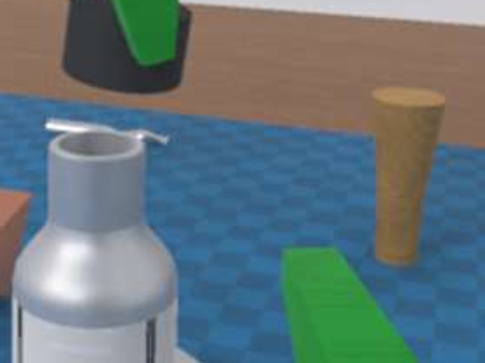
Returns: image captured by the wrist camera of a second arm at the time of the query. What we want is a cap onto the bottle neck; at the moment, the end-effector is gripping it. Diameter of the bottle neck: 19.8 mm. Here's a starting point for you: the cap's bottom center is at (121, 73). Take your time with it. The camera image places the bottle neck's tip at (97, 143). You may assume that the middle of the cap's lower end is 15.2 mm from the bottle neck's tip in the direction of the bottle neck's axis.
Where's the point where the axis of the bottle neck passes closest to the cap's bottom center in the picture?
(98, 72)
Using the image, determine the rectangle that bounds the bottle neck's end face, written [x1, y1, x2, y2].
[49, 129, 145, 159]
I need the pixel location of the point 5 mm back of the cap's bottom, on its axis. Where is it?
(124, 50)
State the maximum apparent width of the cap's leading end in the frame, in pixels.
121 px
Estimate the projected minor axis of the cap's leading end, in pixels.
36 px
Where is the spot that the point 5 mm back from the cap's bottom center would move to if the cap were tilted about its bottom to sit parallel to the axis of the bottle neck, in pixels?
(121, 49)
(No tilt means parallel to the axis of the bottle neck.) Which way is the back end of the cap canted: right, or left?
It's canted right.
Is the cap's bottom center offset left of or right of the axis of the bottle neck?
right
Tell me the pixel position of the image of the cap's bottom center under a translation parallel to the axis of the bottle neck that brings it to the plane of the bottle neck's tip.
(120, 145)
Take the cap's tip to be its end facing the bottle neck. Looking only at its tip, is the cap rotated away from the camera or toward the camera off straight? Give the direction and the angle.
Away from the camera, 4°
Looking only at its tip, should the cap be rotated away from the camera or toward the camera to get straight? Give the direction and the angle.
Toward the camera, 4°
